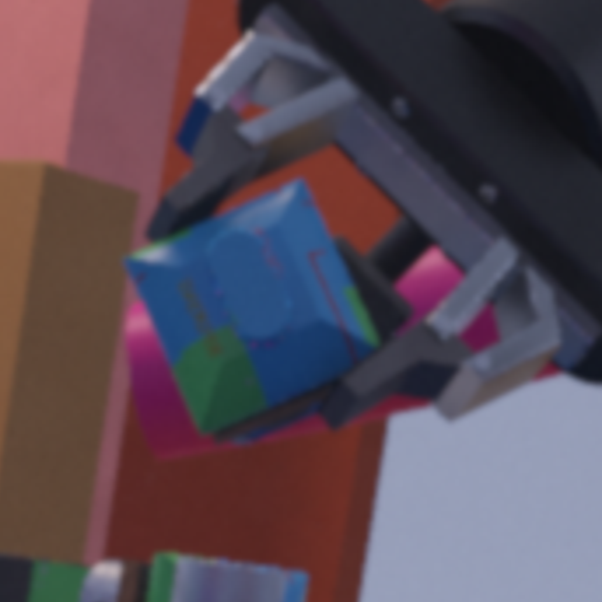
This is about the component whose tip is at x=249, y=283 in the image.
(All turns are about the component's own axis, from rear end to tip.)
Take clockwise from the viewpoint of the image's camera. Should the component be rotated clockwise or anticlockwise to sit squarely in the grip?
anticlockwise
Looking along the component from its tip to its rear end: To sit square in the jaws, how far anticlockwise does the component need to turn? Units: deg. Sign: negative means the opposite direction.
19.3
